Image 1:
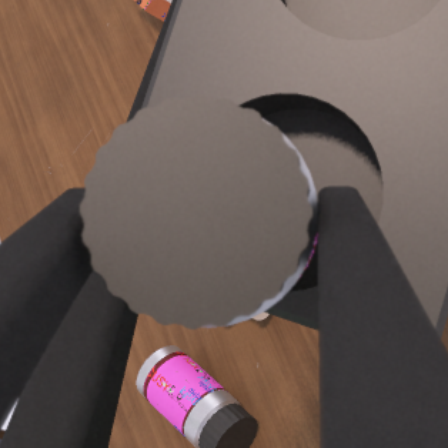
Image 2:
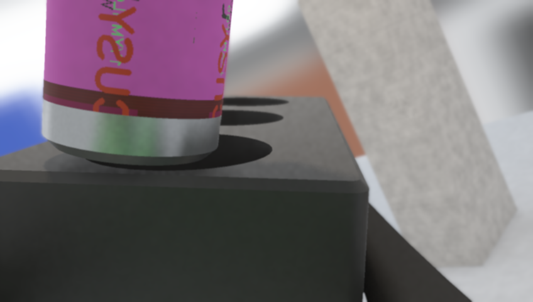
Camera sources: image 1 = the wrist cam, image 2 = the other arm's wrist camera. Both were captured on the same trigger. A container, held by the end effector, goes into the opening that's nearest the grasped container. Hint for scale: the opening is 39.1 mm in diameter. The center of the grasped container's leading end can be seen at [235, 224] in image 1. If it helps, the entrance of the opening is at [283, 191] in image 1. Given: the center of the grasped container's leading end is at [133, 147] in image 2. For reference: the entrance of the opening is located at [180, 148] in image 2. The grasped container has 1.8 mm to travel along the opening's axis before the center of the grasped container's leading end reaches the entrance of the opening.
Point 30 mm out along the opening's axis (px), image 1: [257, 179]
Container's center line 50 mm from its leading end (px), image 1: [209, 215]
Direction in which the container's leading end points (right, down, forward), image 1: [0.05, 0.14, 0.99]
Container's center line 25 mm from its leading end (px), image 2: [143, 14]
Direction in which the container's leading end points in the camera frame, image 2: [-0.13, 0.97, 0.18]
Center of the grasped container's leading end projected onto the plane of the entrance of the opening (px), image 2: [134, 156]
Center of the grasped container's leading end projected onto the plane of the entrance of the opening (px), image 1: [236, 224]

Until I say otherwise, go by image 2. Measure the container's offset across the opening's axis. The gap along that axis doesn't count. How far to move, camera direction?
6.5 mm away from the camera.

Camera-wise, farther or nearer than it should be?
Nearer

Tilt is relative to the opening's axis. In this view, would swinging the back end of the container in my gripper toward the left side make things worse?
No

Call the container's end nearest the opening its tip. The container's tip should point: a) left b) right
b

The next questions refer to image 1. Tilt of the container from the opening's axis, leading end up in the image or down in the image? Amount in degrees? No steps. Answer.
Up, 0.5°
